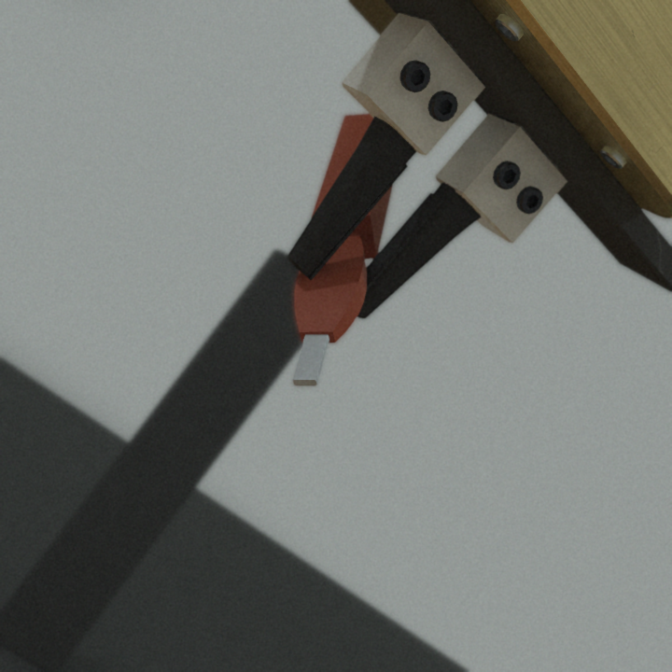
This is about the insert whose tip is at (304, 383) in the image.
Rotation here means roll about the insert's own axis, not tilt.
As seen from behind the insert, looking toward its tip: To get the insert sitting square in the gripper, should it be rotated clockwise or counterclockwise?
clockwise

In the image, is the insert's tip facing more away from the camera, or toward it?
toward
